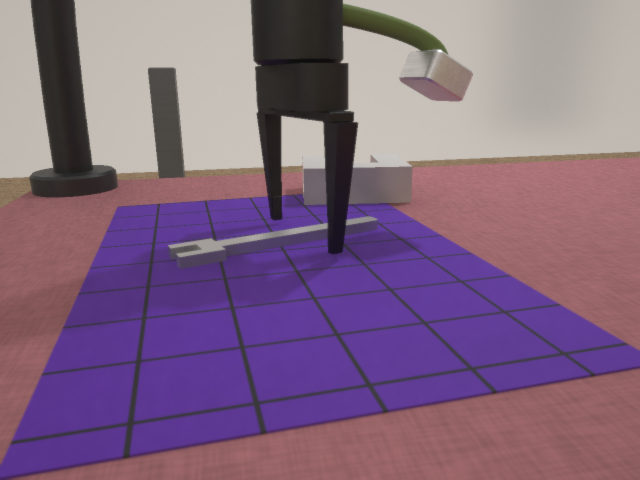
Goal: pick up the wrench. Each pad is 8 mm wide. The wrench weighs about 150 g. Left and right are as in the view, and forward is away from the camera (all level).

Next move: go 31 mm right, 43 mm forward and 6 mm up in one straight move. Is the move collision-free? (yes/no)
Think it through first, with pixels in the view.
Path of the gripper's tip: [302, 234] to [342, 212]
Height above the table: 4 mm to 10 mm
Nothing is in the way.
Answer: yes
